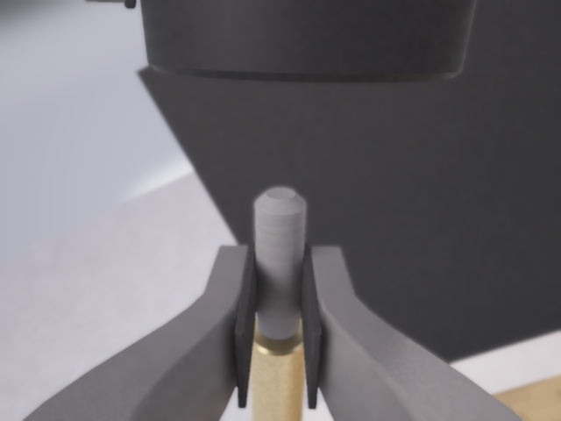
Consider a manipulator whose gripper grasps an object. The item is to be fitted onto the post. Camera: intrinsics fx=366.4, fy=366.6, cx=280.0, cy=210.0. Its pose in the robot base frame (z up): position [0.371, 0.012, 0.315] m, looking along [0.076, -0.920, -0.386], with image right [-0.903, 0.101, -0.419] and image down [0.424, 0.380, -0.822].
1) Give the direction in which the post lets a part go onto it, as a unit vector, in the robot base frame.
[0.42, -0.09, -0.90]
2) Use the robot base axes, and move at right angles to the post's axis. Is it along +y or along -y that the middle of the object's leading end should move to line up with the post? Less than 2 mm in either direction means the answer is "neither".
-y
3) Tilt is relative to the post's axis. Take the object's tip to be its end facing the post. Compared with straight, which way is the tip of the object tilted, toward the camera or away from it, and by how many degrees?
Toward the camera, 3°
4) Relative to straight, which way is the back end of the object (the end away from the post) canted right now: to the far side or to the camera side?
Far side
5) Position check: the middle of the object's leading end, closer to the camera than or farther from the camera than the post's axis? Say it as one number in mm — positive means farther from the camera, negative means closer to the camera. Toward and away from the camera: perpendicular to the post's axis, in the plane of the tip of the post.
-6
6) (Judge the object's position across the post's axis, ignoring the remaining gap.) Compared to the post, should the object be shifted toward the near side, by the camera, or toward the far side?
Toward the far side, 6 mm.
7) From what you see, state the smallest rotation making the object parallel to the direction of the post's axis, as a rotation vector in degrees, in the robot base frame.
[-3, 1, -1]
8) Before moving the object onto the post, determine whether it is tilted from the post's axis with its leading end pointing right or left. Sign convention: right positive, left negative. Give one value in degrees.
0
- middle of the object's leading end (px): [302, 69]
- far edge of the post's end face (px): [281, 187]
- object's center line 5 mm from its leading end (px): [303, 29]
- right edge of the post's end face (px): [295, 193]
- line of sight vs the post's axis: 65 deg
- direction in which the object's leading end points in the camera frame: [-0.02, 0.91, 0.41]
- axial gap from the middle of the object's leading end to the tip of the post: 21 mm
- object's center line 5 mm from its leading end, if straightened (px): [303, 29]
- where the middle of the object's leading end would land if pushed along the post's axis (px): [296, 208]
